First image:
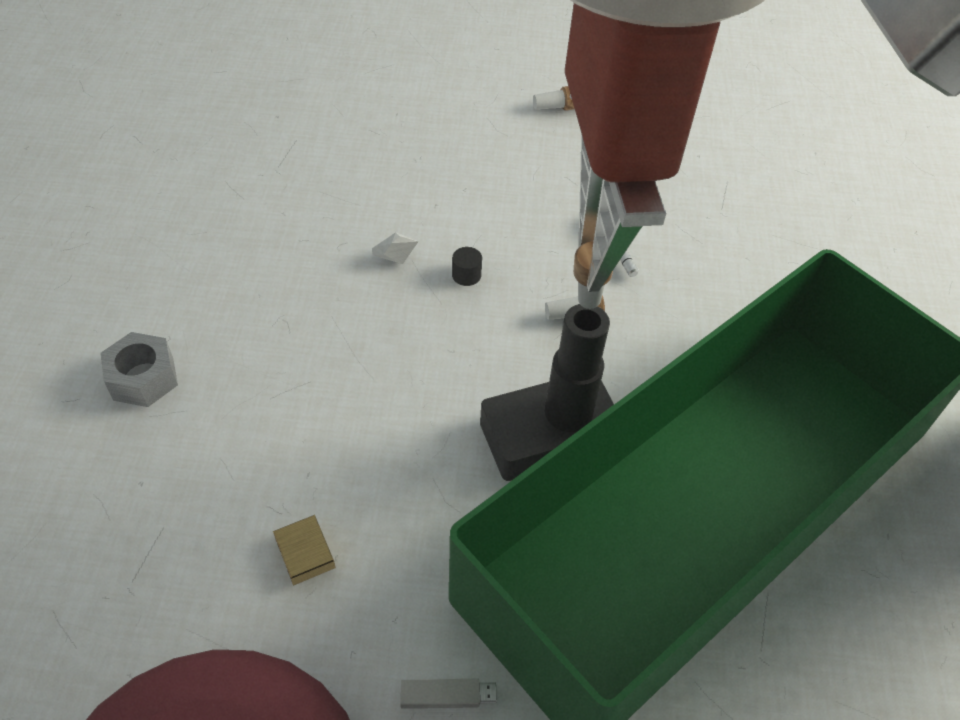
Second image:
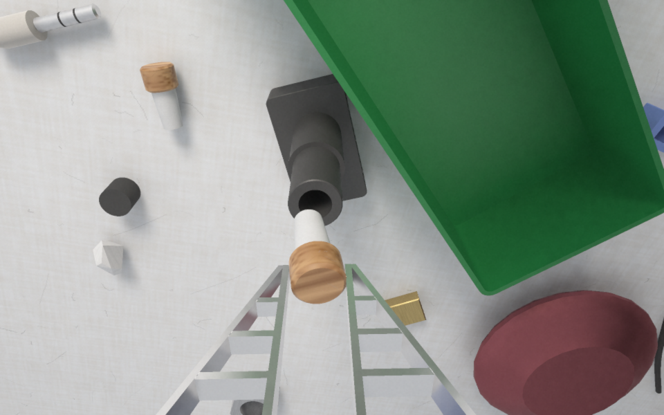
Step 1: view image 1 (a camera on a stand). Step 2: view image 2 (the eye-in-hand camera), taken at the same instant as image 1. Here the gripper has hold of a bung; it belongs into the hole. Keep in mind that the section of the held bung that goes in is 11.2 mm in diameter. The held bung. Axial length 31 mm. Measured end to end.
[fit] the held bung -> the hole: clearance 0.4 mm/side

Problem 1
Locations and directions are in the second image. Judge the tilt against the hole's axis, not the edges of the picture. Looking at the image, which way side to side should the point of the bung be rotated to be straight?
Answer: Right

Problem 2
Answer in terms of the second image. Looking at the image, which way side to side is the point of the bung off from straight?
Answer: Left

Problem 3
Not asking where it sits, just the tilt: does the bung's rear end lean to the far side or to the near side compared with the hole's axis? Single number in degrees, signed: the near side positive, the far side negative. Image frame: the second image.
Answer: -5

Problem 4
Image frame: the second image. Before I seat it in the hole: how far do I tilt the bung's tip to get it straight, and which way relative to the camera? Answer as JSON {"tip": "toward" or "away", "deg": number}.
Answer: {"tip": "away", "deg": 5}
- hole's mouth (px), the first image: (587, 320)
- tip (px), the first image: (589, 299)
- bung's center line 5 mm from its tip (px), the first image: (590, 292)
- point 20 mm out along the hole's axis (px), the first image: (593, 289)
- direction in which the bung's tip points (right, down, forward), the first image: [0.04, 0.49, 0.87]
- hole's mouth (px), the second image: (315, 204)
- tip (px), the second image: (308, 221)
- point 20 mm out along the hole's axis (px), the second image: (314, 235)
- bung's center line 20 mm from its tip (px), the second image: (315, 261)
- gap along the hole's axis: 11.1 mm
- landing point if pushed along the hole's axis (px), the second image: (309, 205)
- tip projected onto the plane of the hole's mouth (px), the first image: (586, 316)
